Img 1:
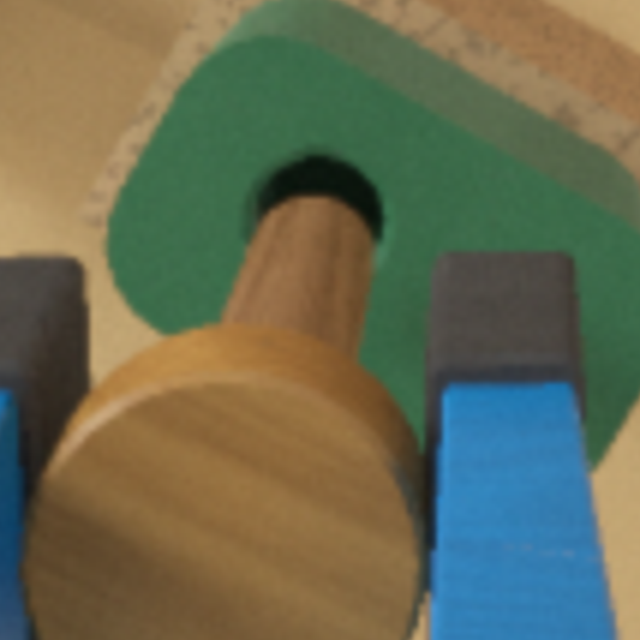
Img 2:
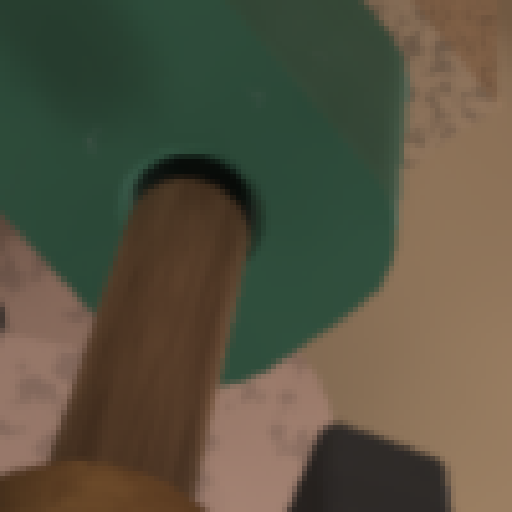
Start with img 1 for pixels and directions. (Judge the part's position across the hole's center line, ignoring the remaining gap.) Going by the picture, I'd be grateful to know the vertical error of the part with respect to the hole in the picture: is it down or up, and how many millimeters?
Down, 1.4 mm
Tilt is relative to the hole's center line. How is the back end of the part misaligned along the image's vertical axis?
Tilted down
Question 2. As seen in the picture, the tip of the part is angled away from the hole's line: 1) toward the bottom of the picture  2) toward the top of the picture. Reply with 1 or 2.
2
